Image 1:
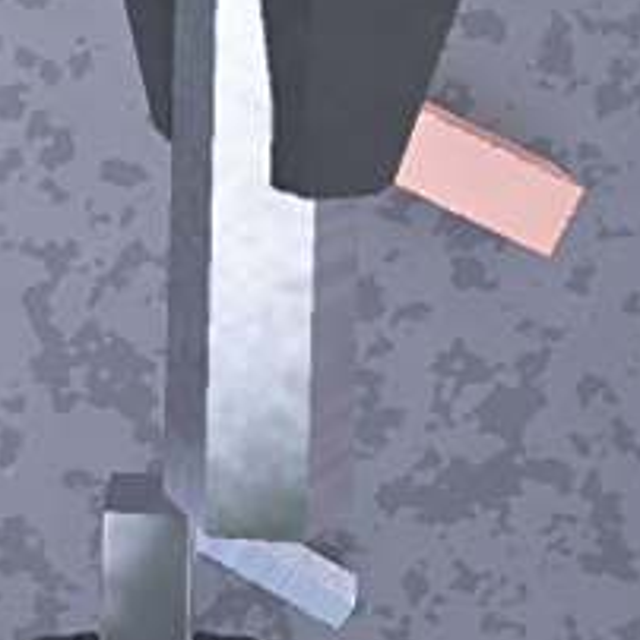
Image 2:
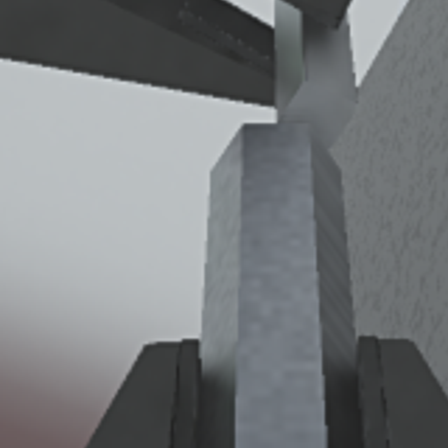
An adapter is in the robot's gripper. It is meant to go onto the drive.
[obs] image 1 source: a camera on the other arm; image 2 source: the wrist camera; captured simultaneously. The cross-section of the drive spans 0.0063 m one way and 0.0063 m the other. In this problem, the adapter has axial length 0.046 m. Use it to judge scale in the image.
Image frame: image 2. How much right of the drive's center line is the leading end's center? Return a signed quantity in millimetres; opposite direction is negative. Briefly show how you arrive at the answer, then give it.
Leading end at (275, 168), drive at (317, 115)
Gap along the axis ≈ 0.2 mm
Pushed straight on, it lands at (275, 166)
Its miss has a component of 43.2 px left
Scale that way ≈ 9.88 px/mm
Offset = 43.2 / 9.88 = 4.4 mm
Answer: -4.4

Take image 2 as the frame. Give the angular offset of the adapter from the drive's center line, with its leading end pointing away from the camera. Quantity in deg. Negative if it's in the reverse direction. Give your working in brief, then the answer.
Leading end at (275, 168)
30 mm back along its center line: (279, 437)
If it were straight, that would be at (279, 437)
The difference has a component of 0.2 px closer to the camera
At about 9.6 px/mm, that's 0.2 / 9.6 = 0.0 mm
Its rear end leans asin(0.0 / 30) = 0° that way
Answer: 0

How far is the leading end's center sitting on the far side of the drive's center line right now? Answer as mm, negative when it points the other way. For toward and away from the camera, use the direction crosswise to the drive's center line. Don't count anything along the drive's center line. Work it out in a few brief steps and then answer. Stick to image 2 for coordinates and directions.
Image 2: leading end at (275, 168), drive at (317, 115)
Image 1: leading end at (257, 503), drive at (151, 494)
Let g be the gap along the axis, d the offset away from image 2's camera, and s the offset to the right in image 2
s ≈ -4.4 mm
In image 2 it looks 4.8 mm out along the axis: 0.62 g + 0.78 d + 0.02 s = 4.8
In image 1 it looks -0.3 mm out along the axis: 0.91 g + 0.19 d + 0.37 s = -0.3
Solving: g = 0.2 mm, d = 6.1 mm
Answer: +6.1

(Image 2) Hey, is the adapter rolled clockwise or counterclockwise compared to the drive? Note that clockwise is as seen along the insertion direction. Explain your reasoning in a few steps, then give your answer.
Across its leading end, its midline runs from (227, 191) to (324, 144)
Matched to the drive, that would run from (249, 208) to (303, 126)
So it's rolled about 31° clockwise
Answer: Clockwise

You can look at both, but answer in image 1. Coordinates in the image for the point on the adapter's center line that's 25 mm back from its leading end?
(265, 145)

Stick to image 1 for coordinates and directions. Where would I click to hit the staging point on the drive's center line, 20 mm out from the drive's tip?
(158, 211)

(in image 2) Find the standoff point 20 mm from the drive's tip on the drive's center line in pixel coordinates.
(327, 271)

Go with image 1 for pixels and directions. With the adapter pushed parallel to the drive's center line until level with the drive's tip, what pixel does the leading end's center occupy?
(256, 505)

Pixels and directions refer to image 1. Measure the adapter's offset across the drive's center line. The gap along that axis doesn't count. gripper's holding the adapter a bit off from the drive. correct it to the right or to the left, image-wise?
to the left
